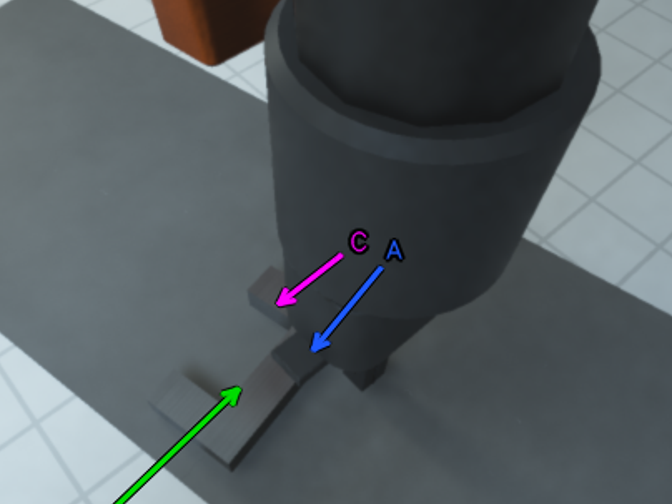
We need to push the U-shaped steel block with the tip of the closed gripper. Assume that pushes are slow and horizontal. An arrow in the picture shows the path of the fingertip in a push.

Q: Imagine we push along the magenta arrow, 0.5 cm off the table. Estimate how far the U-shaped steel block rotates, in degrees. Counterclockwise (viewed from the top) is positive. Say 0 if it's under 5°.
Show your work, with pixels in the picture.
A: The push goes from (340, 255) to (279, 303).
In the picture, it goes mostly left.
The center of mass is at (261, 368).
The push's line passes above the center of mass.
Pushing left, above the center of mass, turns it counterclockwise.
Answer: 7
